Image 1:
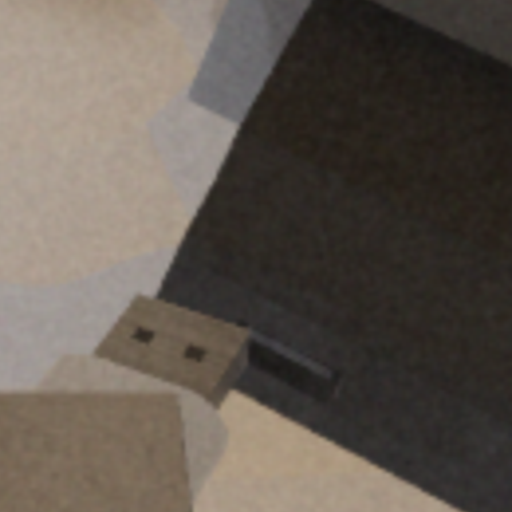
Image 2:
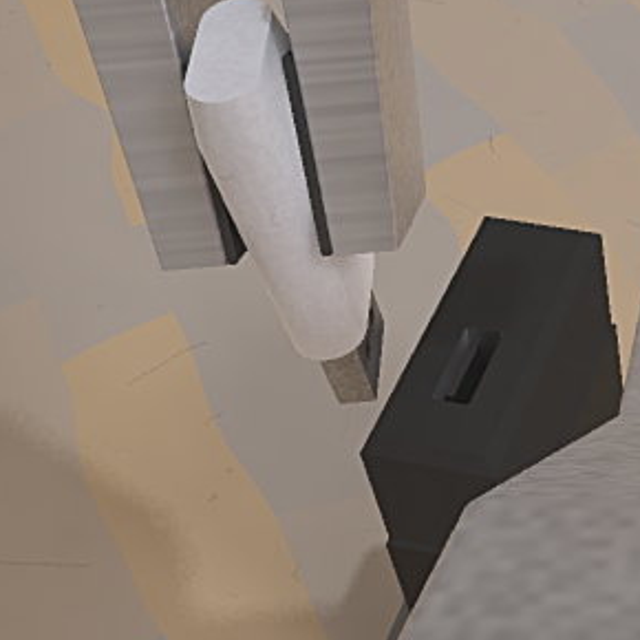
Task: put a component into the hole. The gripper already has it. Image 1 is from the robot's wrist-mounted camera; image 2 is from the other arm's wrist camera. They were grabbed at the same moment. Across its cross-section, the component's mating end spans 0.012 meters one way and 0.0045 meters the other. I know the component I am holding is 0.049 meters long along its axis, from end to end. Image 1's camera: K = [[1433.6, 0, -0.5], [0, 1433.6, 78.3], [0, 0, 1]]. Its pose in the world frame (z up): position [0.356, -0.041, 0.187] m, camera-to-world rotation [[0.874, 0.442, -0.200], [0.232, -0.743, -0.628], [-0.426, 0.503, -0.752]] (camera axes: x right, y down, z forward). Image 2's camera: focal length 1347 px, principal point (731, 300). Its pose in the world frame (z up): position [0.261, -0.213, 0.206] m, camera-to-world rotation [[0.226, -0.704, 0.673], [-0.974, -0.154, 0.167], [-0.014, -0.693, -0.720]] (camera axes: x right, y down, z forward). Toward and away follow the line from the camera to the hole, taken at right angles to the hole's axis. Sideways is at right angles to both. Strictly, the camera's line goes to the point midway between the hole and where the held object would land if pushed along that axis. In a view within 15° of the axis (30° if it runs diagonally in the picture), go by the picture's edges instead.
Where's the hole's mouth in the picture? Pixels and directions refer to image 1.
(283, 362)
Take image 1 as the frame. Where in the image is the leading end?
(192, 327)
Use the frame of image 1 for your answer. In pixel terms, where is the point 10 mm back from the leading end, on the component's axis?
(149, 390)
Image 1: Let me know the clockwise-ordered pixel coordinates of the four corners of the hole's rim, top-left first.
(237, 318), (348, 376), (329, 406), (221, 349)
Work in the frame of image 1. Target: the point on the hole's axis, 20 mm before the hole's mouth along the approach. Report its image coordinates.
(225, 499)
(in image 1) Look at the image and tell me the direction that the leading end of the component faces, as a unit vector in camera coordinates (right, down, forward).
[0.50, -0.46, 0.73]
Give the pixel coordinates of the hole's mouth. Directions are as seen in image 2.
(467, 364)
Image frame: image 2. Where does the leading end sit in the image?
(362, 362)
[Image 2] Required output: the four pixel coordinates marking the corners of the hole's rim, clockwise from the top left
(466, 326), (503, 332), (469, 405), (430, 398)
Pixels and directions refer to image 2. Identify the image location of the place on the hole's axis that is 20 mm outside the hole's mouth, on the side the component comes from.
(441, 253)
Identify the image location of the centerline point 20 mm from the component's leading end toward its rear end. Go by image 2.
(316, 253)
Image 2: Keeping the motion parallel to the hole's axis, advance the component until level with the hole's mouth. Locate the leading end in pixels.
(378, 413)
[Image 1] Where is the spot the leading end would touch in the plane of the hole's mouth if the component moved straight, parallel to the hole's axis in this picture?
(222, 268)
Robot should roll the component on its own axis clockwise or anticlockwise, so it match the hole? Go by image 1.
clockwise
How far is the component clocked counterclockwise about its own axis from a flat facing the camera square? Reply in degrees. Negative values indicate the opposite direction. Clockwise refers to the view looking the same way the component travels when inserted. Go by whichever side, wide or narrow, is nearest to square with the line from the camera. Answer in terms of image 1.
+23.3
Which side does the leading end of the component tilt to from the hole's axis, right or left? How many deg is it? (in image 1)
5.1 deg right
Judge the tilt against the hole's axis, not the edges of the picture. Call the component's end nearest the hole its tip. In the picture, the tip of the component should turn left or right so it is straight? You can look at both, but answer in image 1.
left
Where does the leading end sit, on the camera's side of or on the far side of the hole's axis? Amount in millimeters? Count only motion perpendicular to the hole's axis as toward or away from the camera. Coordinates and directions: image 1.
8.4 mm to the camera's side
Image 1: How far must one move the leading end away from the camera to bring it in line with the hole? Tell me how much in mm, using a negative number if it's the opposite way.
+8.4
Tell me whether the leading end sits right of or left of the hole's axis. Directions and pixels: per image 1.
left
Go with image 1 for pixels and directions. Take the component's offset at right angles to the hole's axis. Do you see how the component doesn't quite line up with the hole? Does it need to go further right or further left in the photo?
It needs to go further right.
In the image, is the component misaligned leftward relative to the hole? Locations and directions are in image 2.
Yes
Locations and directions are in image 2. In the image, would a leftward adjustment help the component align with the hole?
No
